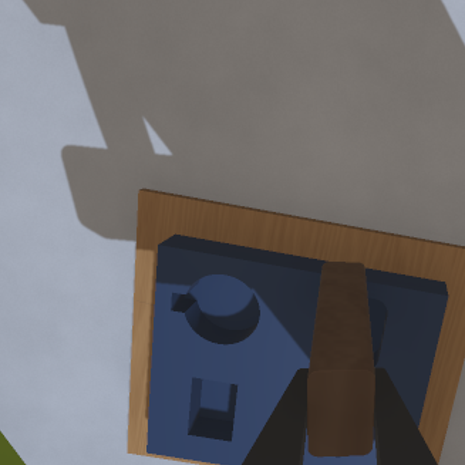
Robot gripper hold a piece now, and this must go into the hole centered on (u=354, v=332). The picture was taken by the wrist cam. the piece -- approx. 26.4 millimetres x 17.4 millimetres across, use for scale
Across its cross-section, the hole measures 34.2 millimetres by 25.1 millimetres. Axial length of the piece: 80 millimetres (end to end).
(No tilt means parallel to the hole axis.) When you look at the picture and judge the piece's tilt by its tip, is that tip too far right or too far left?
The tip is too far left.

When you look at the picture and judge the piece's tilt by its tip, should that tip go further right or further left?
The tip should go further right.

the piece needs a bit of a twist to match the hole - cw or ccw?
cw

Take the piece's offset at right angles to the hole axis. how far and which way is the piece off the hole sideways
8.5 mm left

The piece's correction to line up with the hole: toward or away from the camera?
Away

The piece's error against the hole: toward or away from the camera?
Toward
